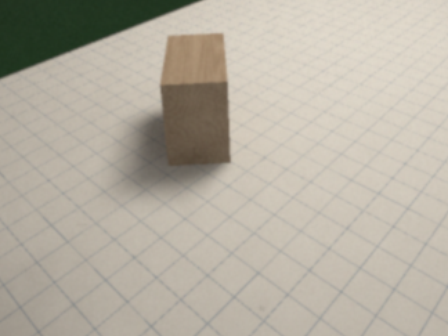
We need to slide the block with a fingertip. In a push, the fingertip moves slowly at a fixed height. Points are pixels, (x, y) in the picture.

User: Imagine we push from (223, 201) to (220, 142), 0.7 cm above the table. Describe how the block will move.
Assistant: It slides, and turns counterclockwise by about 15° (seen from above).
